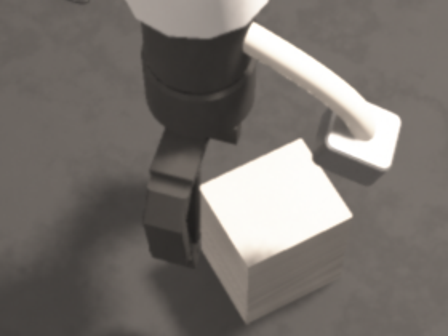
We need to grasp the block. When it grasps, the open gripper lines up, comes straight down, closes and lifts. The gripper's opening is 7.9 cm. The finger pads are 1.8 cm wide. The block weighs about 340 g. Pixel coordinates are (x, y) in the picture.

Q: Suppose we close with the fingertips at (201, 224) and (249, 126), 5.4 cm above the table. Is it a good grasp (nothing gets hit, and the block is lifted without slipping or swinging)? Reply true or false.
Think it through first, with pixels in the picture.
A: Way in: a finger hits the block at (212, 205).
Answer: false
